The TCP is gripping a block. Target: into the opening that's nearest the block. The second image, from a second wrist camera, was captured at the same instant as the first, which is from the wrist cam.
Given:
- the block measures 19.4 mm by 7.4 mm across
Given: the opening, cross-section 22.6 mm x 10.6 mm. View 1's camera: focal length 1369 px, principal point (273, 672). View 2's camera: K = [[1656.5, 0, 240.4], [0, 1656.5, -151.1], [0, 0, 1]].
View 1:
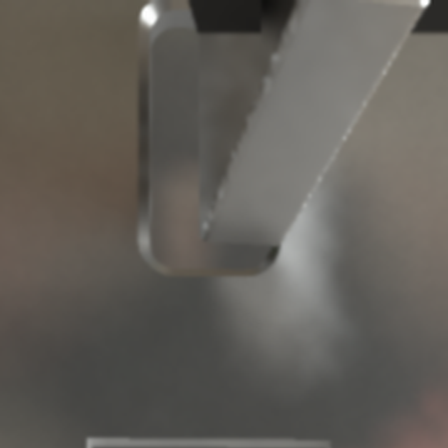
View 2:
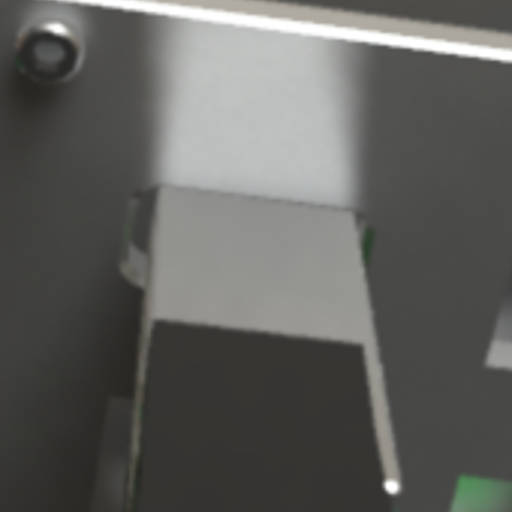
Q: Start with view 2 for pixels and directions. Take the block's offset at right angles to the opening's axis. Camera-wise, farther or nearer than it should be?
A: Nearer

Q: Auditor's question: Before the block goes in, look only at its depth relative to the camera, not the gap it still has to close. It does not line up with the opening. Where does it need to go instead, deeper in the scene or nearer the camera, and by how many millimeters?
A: Deeper in the scene, 3 mm

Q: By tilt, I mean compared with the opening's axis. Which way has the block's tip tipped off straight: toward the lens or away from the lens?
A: Away from the lens, by 8°.

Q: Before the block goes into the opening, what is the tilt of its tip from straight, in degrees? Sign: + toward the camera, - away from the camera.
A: -8°

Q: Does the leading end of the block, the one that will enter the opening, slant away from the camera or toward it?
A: away
